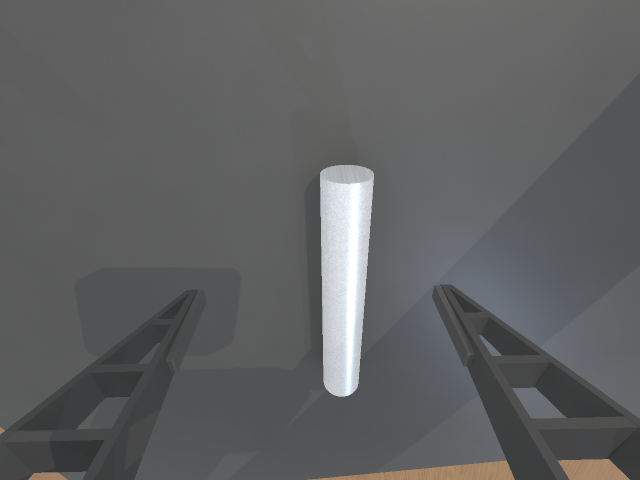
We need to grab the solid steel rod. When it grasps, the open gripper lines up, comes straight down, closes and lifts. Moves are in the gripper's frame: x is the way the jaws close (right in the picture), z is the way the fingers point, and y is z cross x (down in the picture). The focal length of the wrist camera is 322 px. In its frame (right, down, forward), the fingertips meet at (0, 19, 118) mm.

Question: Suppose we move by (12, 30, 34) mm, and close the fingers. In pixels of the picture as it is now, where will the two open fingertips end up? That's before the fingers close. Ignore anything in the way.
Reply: (262, 295) and (426, 291)

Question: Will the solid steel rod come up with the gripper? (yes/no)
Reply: yes

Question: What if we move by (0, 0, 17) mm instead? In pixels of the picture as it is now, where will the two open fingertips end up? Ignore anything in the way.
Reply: (217, 268) and (420, 264)

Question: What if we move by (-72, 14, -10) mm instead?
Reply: (6, 347) and (236, 342)

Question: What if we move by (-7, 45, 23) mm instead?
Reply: (222, 333) and (389, 329)

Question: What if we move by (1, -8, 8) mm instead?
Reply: (208, 264) and (431, 259)

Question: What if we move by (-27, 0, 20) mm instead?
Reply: (153, 264) and (352, 260)

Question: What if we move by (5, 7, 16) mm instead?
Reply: (231, 282) and (429, 277)

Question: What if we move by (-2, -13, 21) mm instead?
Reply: (207, 235) and (416, 230)

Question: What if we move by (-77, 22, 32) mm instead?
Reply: (73, 289) and (245, 285)
